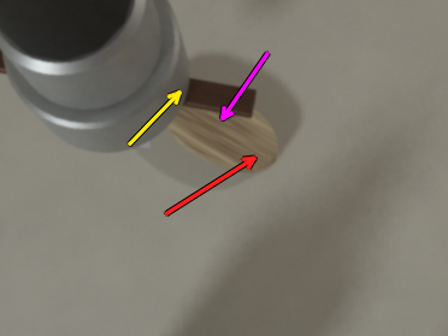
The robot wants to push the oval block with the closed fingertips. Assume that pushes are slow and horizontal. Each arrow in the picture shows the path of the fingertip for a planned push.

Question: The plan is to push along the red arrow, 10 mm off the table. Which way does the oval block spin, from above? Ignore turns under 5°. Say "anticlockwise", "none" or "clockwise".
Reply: anticlockwise
